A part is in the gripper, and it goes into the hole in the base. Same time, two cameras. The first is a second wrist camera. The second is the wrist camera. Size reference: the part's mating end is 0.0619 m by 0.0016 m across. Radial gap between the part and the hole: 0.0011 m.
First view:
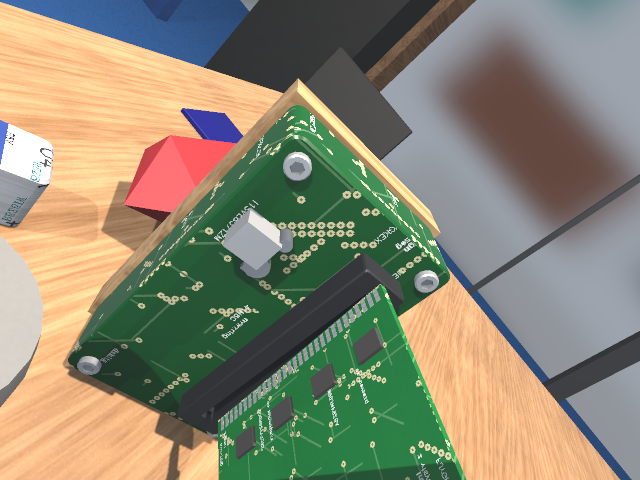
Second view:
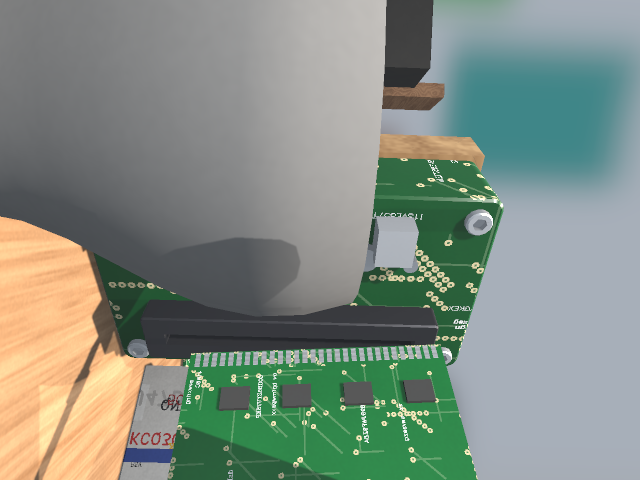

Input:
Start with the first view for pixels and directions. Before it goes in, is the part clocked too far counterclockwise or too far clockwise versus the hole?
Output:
counterclockwise
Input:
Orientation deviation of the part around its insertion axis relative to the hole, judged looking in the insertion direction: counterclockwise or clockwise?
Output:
counterclockwise
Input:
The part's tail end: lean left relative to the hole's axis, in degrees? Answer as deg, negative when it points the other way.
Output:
-9
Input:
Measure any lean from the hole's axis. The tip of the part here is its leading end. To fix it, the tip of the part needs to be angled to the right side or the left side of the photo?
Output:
It needs to be angled to the right side.
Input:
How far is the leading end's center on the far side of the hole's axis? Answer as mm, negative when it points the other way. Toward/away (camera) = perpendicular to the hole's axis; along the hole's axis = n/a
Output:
-6.1
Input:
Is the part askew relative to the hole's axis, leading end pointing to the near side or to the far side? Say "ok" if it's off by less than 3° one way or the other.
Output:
near side
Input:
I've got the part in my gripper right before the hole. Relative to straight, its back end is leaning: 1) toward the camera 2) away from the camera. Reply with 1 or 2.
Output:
2
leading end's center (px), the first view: (293, 359)
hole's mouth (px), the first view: (280, 364)
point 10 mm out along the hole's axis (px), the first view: (278, 396)
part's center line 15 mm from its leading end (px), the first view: (302, 412)
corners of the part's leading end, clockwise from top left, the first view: (220, 417), (376, 285), (381, 288), (225, 419)
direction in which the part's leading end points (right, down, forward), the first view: [-0.18, -0.61, 0.77]
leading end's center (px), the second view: (316, 349)
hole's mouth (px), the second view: (290, 343)
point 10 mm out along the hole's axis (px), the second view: (288, 374)
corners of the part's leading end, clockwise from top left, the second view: (195, 352), (436, 343), (434, 347), (196, 356)
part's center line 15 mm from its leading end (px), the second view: (319, 407)
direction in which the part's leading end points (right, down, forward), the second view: [-0.04, -0.69, 0.72]
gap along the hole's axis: 3.5 mm
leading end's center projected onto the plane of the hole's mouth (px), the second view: (317, 339)
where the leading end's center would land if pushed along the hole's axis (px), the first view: (293, 348)
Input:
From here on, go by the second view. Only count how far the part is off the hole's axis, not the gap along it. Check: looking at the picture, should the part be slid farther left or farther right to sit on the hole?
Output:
Farther left
